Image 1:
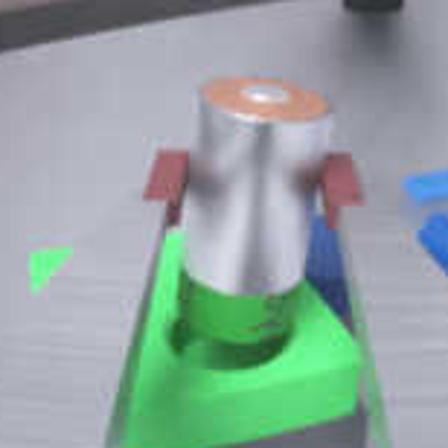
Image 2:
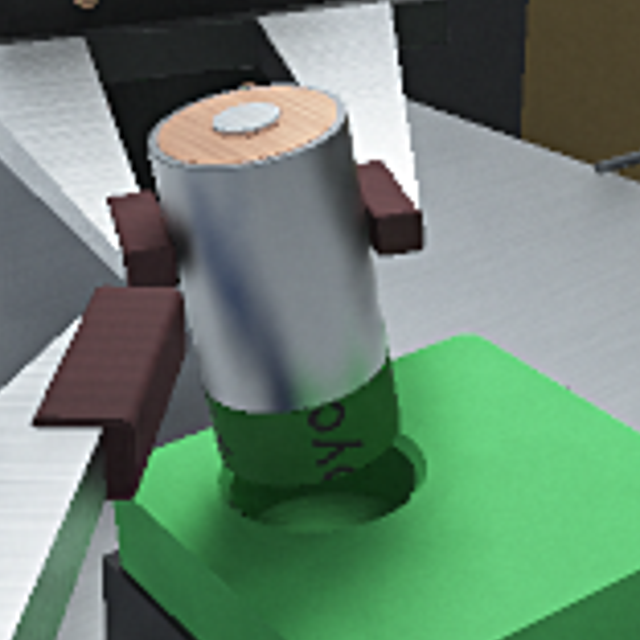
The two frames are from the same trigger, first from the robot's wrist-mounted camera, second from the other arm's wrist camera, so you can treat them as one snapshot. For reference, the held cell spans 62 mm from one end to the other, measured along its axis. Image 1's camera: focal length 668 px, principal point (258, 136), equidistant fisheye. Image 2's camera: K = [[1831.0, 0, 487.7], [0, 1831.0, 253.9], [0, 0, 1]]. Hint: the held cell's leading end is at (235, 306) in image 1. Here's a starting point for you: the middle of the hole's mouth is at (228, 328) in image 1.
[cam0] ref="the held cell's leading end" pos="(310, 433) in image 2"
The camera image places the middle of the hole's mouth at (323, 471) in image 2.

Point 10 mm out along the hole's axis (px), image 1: (228, 299)
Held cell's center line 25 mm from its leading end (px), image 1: (246, 228)
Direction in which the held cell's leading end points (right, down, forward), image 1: [-0.13, 0.93, 0.35]
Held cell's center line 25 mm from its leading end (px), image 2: (285, 313)
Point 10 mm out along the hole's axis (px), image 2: (320, 424)
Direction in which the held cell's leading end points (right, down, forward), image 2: [0.12, 0.88, 0.47]
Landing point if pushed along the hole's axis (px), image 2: (312, 471)
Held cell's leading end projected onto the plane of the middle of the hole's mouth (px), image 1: (234, 329)

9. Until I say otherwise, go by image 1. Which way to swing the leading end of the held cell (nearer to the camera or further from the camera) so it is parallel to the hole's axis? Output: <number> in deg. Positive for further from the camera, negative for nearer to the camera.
0

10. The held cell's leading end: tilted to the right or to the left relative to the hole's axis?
Left

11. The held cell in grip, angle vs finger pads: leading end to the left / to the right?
Left

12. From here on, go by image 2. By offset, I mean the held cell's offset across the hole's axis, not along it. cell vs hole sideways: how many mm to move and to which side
1.9 mm, right

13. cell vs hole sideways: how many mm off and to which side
1.9 mm, left

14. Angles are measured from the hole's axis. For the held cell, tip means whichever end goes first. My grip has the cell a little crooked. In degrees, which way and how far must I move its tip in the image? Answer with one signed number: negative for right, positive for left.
6°

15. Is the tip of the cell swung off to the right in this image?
Yes.
